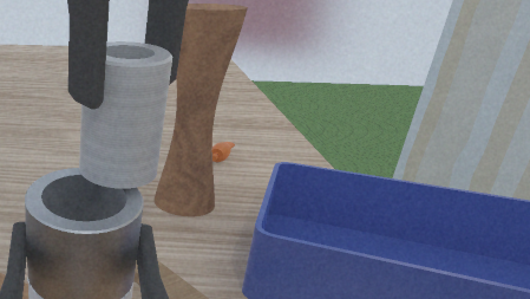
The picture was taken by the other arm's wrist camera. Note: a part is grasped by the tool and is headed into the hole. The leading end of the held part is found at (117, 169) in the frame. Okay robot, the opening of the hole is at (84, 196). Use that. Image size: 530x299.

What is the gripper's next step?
Swing the part's rear end 2 degrees to the near side, pivoting on its leading end. Move the part 7.9 mm left and 12.9 mm to the near side. Then slide it straight in.
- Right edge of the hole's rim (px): (126, 199)
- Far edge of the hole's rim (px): (86, 174)
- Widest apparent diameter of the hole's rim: 85 px
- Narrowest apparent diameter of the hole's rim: 46 px
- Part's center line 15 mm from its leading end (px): (122, 113)
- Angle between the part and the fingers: 2 degrees
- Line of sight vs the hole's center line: 57 degrees
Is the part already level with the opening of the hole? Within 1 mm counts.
Yes
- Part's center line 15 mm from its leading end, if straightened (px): (122, 114)
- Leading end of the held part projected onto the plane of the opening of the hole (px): (117, 171)
